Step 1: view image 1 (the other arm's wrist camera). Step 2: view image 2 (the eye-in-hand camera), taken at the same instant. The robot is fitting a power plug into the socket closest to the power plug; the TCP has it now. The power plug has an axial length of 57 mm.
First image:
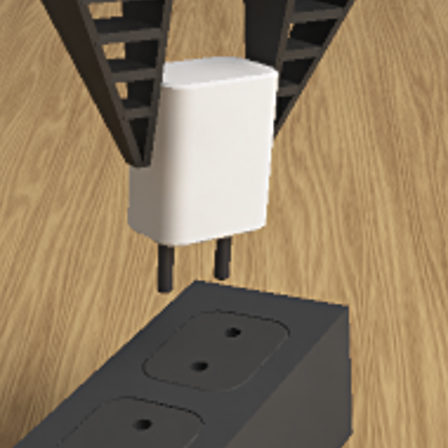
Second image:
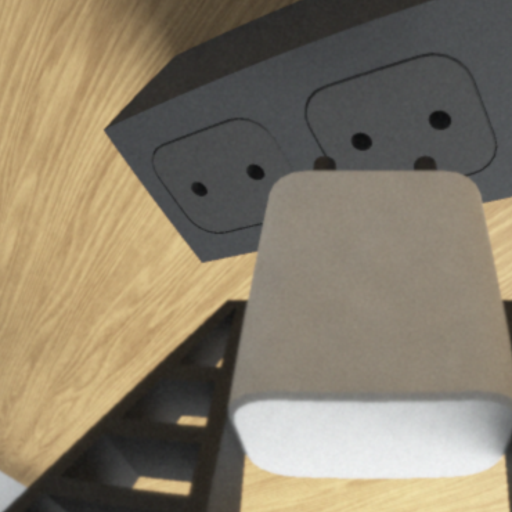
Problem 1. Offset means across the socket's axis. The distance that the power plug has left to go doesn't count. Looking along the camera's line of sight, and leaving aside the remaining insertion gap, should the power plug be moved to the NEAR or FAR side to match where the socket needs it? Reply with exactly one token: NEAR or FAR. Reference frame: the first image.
NEAR

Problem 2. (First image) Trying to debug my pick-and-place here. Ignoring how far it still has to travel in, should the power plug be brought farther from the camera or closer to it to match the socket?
Closer

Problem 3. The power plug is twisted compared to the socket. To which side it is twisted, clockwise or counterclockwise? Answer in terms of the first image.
Clockwise

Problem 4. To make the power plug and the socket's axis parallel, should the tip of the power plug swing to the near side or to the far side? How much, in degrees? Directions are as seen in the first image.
5° to the far side

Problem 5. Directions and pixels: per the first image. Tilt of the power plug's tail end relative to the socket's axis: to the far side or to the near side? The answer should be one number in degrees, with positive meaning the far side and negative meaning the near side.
5

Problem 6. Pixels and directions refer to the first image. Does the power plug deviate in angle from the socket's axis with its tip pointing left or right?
left

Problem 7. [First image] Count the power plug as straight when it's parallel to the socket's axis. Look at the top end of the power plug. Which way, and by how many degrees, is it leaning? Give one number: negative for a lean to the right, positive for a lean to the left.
-9°

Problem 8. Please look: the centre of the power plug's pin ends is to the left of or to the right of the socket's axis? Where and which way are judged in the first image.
left
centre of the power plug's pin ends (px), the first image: (193, 284)
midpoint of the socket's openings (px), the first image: (216, 349)
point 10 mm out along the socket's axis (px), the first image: (212, 317)
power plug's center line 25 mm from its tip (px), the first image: (198, 195)
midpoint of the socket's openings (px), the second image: (399, 131)
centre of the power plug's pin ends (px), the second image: (375, 163)
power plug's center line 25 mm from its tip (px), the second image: (375, 257)
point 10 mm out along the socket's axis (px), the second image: (392, 156)
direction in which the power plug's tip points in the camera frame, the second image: [0.00, -0.66, 0.76]
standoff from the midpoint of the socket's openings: 19.3 mm
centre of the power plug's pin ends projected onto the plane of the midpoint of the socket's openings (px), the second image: (391, 112)
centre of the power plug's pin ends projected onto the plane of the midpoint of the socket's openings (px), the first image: (200, 345)
